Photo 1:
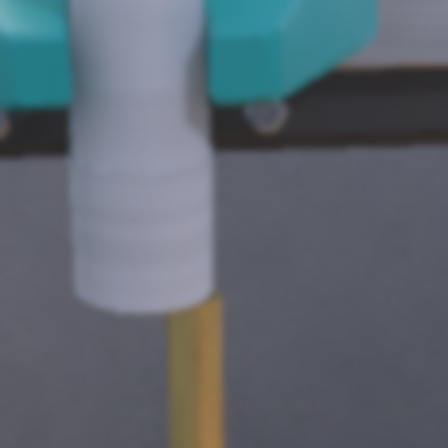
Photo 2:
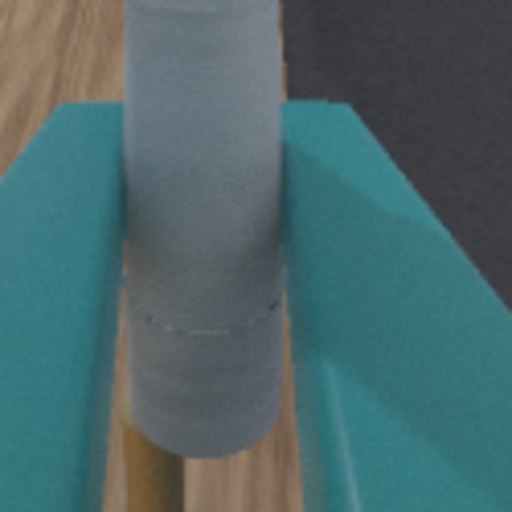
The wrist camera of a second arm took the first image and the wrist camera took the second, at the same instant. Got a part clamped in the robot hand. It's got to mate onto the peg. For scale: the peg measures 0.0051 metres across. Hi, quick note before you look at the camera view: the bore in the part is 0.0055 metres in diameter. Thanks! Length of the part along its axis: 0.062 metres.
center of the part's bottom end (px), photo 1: [144, 289]
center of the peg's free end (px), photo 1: [193, 294]
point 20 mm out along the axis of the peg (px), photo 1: [187, 68]
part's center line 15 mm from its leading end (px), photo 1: [139, 124]
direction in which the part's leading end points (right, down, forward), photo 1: [0.00, 0.87, 0.50]
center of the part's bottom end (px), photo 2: [205, 398]
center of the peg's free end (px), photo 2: [151, 406]
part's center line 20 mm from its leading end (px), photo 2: [203, 197]
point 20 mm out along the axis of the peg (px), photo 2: [144, 222]
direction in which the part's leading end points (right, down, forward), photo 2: [0.01, 0.90, 0.44]
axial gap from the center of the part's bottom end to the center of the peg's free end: 1 mm
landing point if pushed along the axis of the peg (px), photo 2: [205, 404]
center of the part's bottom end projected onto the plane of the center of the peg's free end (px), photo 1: [144, 296]

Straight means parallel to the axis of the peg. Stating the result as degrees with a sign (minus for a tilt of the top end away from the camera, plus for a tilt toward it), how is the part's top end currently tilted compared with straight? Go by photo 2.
-5°

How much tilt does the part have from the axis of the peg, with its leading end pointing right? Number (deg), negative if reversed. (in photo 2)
0
